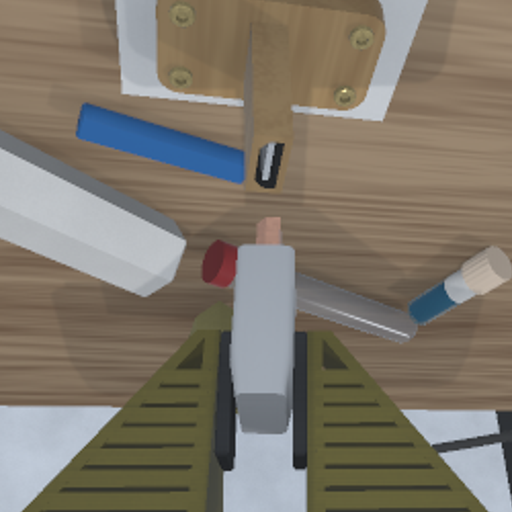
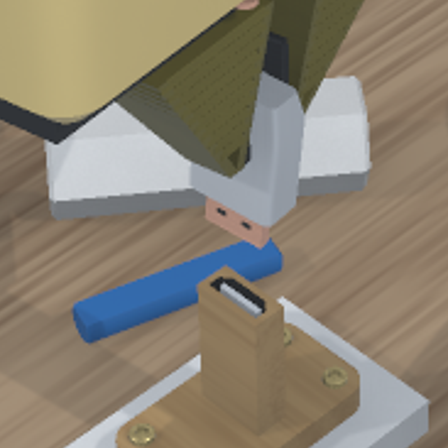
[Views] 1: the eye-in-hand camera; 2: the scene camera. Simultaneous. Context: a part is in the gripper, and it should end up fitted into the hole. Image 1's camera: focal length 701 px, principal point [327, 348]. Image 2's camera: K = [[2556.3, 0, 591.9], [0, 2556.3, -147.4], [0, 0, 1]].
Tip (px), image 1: [270, 239]
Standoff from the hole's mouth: 18.5 mm
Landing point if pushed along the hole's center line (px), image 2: [241, 295]
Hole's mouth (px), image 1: [268, 166]
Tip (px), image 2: [239, 228]

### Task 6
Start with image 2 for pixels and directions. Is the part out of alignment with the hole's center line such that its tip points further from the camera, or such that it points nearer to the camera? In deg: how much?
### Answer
0°

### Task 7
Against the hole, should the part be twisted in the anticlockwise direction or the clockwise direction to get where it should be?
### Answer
clockwise

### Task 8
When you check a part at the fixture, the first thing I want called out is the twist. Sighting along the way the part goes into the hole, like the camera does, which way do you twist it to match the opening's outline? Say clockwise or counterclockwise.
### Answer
clockwise
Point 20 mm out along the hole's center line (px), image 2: [238, 223]

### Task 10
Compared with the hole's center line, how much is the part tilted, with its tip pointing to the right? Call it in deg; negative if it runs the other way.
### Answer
-5

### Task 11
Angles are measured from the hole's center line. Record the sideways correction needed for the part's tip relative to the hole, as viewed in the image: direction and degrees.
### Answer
Right, 5°
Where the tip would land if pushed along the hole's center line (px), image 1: [267, 165]
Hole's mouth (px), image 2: [240, 295]
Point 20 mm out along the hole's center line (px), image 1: [270, 245]
